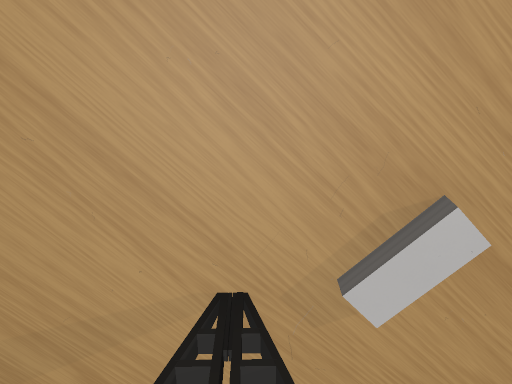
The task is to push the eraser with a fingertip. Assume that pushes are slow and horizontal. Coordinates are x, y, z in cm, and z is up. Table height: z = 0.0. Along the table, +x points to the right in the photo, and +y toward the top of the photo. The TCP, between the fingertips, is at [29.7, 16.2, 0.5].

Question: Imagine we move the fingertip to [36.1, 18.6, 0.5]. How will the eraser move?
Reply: It slides along with almost no turn.

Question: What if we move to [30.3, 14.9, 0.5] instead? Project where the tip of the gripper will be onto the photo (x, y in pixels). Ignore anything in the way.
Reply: [246, 322]
